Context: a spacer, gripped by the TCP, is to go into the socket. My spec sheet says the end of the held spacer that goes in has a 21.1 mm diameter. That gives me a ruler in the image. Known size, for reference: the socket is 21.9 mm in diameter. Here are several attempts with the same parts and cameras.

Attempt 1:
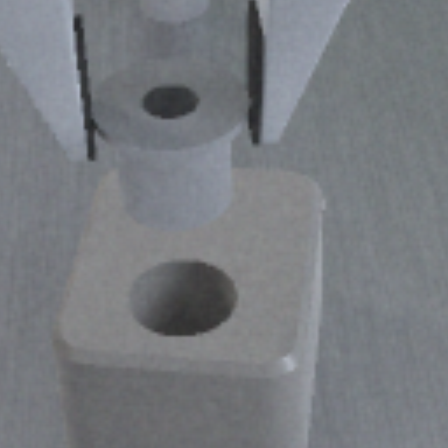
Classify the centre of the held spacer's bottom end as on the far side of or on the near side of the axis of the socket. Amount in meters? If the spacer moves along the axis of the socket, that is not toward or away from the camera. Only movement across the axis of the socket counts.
0.0000 m

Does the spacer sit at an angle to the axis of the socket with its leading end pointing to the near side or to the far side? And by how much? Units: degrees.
0 degrees
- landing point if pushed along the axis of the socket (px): (182, 297)
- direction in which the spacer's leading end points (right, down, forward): [0.04, 0.81, 0.59]

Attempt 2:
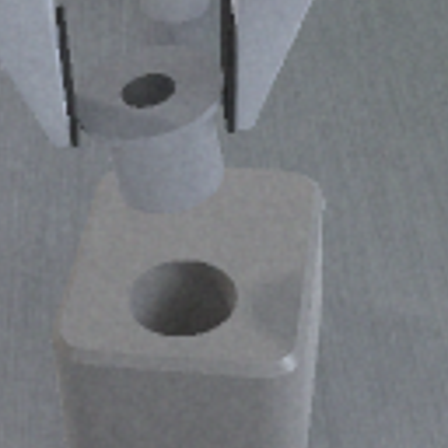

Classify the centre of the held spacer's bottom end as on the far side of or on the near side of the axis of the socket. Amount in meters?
0.0091 m to the far side

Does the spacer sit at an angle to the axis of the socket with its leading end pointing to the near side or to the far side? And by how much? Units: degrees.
1 degree to the far side
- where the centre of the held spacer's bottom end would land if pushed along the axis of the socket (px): (176, 266)
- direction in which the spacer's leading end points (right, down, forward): [0.19, 0.78, 0.59]

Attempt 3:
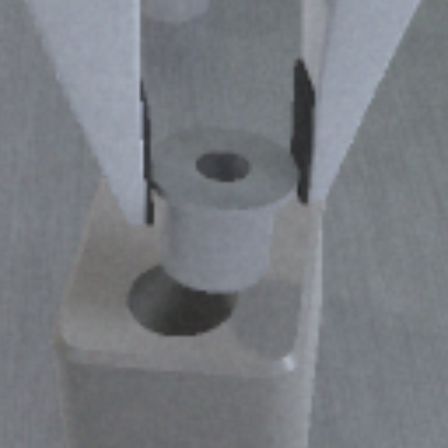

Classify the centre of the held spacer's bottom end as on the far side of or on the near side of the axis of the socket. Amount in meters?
0.0008 m to the near side

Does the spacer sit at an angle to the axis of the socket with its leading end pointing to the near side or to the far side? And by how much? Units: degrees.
5 degrees to the near side
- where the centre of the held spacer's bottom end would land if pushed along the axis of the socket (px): (216, 298)
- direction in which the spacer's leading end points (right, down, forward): [-0.07, 0.86, 0.50]

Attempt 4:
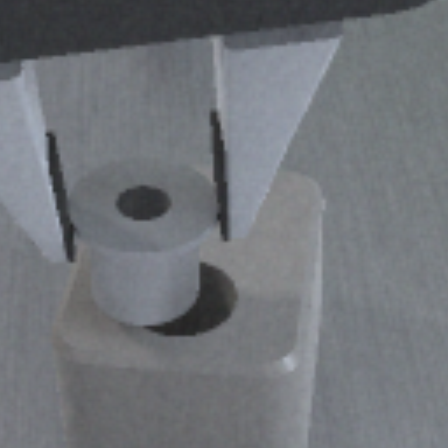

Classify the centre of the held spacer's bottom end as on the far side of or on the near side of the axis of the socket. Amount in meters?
0.0006 m to the near side

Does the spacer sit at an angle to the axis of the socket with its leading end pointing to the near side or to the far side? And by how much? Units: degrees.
1 degree to the near side
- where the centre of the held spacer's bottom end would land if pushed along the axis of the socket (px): (146, 302)
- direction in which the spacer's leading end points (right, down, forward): [-0.01, 0.82, 0.57]

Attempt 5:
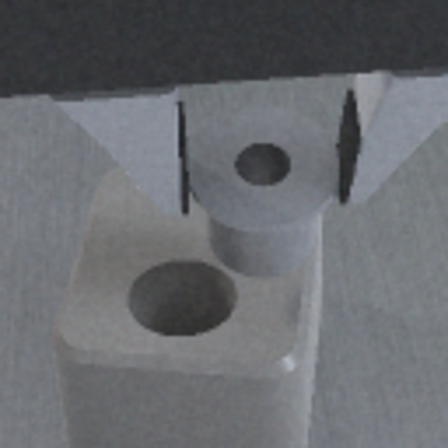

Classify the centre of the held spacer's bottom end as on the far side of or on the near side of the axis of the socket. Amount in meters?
0.0041 m to the far side

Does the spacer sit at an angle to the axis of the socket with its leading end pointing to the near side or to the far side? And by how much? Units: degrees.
12 degrees to the far side
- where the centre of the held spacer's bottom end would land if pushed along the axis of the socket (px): (262, 279)
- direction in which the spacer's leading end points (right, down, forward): [0.03, 0.66, 0.75]

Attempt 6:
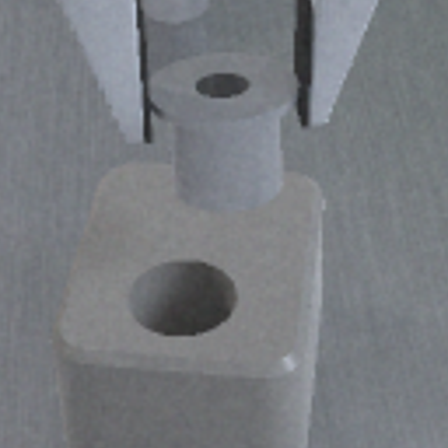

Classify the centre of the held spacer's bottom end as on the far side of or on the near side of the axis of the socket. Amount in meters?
0.0078 m to the far side

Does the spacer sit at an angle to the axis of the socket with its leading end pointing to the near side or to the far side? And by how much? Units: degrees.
8 degrees to the near side
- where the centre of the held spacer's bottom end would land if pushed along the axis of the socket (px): (230, 268)
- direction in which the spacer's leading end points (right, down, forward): [0.05, 0.89, 0.46]

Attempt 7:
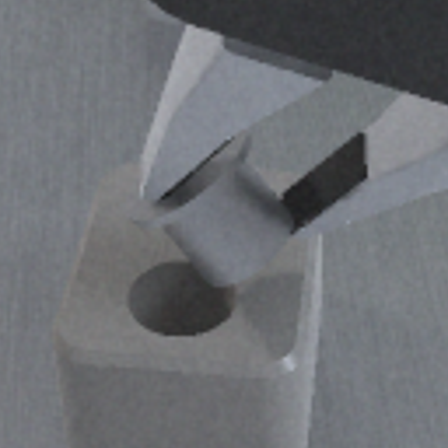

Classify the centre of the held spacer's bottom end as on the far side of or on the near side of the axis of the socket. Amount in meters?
0.0010 m to the far side

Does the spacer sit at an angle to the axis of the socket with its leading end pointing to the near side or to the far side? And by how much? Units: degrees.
11 degrees to the near side
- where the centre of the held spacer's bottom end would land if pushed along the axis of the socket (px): (249, 290)
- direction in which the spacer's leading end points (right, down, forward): [0.58, 0.74, 0.35]

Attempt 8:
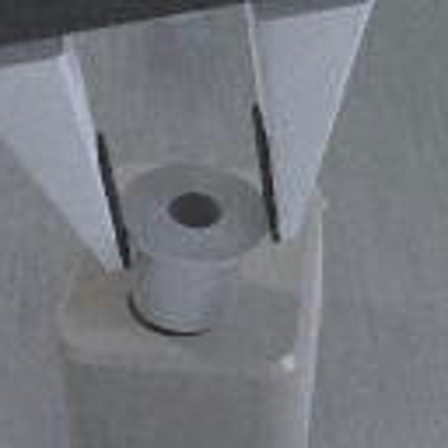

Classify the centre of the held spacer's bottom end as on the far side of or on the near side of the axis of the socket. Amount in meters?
0.0020 m to the near side

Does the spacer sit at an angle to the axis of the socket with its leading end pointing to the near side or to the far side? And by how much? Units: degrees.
0 degrees
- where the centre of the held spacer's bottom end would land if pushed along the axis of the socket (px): (185, 303)
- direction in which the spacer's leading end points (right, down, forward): [-0.10, 0.81, 0.58]
